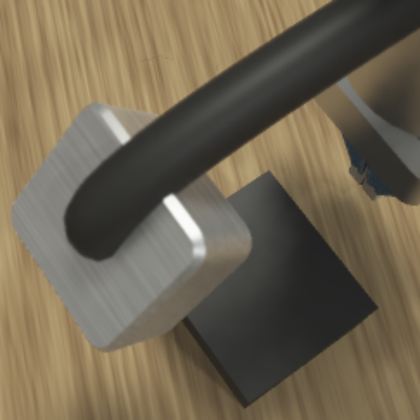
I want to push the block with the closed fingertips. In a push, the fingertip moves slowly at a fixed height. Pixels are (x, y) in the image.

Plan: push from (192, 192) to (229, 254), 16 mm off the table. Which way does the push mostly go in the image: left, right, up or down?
down

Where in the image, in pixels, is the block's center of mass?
(256, 293)

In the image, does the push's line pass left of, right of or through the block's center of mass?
Through it

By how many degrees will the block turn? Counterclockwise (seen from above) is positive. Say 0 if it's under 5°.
0
